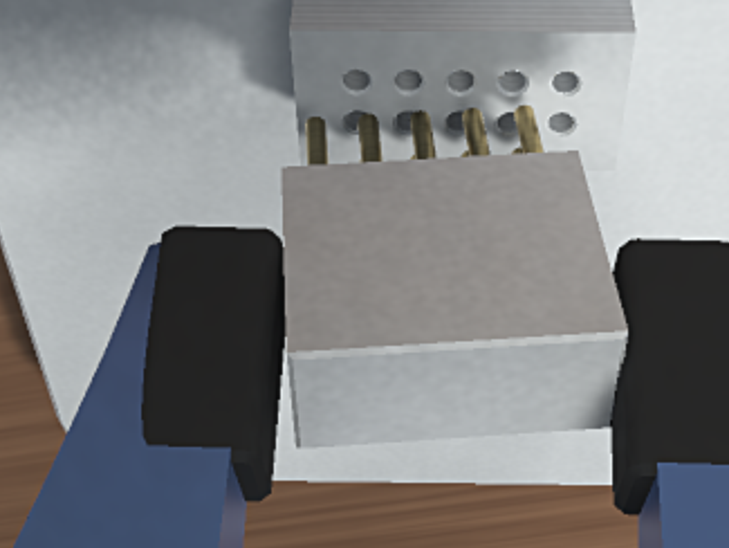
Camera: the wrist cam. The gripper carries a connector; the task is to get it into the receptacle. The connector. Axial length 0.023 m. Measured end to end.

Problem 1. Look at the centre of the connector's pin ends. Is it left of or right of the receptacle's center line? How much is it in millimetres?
left, 2.7 mm
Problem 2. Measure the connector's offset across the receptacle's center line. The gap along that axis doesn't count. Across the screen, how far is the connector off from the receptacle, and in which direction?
2.7 mm to the left
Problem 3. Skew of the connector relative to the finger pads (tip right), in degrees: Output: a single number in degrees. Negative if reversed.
-7.2
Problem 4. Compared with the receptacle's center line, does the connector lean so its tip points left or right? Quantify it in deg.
left, 5.8°
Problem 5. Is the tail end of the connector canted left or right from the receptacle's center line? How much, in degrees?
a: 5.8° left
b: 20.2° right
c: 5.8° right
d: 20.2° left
c
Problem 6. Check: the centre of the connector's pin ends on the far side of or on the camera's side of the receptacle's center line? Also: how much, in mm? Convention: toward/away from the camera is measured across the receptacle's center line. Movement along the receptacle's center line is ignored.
far side, 1.5 mm
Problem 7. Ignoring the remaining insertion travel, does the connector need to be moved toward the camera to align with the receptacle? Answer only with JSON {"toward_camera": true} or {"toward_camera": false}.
{"toward_camera": true}
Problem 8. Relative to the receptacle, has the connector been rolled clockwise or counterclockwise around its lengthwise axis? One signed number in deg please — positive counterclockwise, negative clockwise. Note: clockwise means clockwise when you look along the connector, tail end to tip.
0.0
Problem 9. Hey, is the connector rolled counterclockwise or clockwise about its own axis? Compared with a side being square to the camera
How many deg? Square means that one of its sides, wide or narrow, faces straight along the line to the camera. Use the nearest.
clockwise, 6.8°
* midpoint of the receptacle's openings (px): (459, 103)
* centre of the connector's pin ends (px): (420, 139)
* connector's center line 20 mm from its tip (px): (451, 353)
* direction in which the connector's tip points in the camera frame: [-0.08, -0.71, 0.70]
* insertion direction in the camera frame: [0.02, -0.75, 0.66]
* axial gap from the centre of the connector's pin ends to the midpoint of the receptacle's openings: 2.0 mm
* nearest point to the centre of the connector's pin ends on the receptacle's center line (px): (460, 122)
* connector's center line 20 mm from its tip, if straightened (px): (416, 367)
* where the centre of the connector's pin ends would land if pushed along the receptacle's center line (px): (420, 121)
